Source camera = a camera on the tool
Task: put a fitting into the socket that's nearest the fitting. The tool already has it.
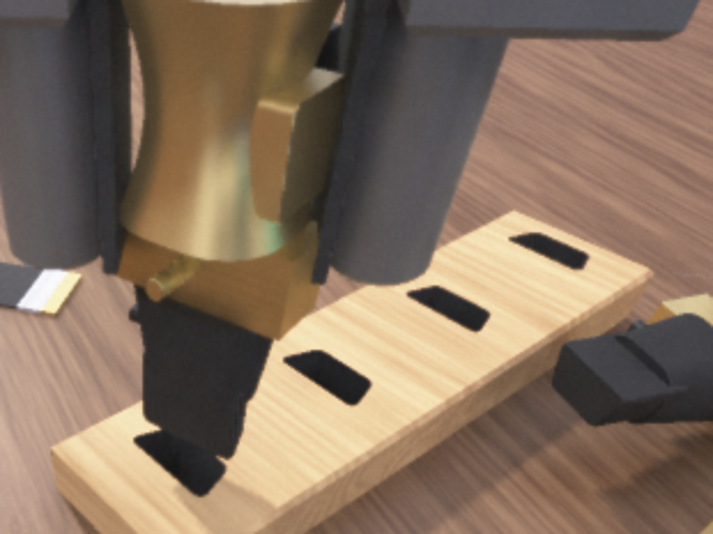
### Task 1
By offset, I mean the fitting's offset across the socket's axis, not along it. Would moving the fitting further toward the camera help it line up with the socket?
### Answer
No

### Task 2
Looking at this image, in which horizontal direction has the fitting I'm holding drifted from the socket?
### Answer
To the right.

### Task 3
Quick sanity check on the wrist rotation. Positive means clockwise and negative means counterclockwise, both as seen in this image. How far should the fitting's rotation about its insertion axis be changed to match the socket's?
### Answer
15°
